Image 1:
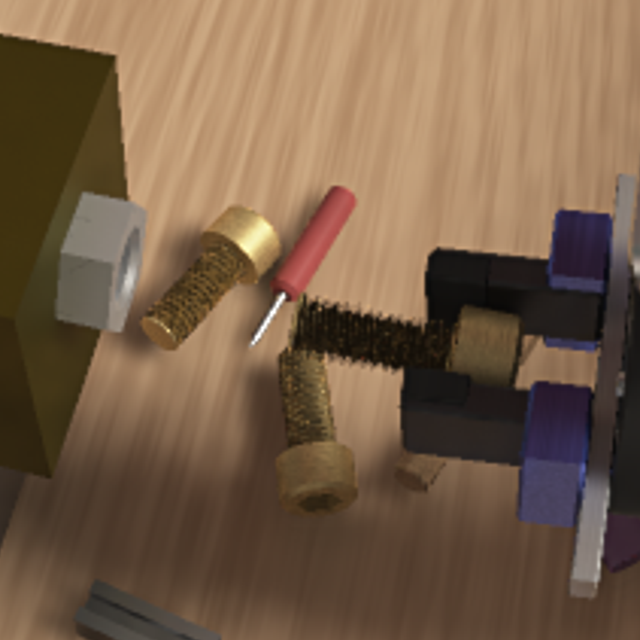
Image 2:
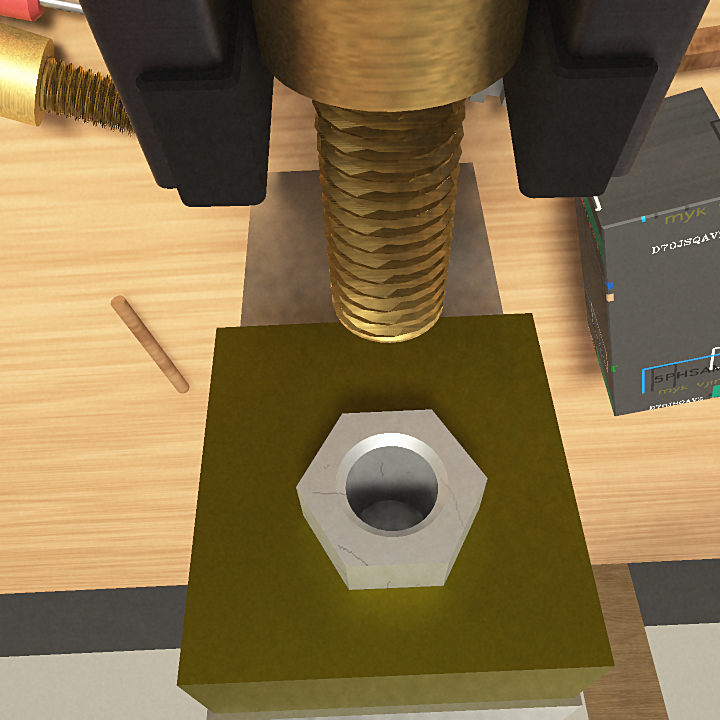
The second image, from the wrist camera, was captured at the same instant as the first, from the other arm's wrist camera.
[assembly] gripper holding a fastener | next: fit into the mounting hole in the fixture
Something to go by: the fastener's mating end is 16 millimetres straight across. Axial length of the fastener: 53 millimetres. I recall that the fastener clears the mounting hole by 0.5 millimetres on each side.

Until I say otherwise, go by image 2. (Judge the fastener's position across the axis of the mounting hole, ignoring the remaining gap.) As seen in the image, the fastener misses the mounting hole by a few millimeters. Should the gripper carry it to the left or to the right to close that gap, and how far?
To the right, 1 mm
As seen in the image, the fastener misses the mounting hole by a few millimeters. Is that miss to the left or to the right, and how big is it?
To the left, 1 mm
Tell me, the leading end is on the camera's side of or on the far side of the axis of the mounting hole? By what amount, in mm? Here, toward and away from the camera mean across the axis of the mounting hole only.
Far side, 9 mm
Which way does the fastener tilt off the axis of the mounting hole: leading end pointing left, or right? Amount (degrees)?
0°
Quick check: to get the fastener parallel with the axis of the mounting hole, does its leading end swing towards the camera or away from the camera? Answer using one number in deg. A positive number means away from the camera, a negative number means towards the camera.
1
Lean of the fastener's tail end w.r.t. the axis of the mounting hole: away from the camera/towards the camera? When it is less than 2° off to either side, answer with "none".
none
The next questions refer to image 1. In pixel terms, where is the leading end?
(293, 323)
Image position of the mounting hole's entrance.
(127, 269)
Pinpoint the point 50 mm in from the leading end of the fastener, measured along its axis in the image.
(500, 365)
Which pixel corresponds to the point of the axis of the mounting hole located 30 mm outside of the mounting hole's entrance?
(251, 295)
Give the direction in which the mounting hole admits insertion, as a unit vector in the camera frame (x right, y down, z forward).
[-0.97, -0.19, 0.14]
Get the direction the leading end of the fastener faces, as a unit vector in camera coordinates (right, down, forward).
[-0.97, -0.20, 0.13]
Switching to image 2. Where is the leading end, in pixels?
(388, 301)
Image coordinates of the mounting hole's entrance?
(391, 482)
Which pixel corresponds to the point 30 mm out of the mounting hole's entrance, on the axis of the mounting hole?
(393, 393)
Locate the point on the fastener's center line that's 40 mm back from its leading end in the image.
(389, 17)
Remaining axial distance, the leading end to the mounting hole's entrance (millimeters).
40 mm
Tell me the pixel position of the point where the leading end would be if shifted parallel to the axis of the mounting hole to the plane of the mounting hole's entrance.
(387, 439)
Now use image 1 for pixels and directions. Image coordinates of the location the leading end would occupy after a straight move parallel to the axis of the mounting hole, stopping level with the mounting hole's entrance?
(130, 288)
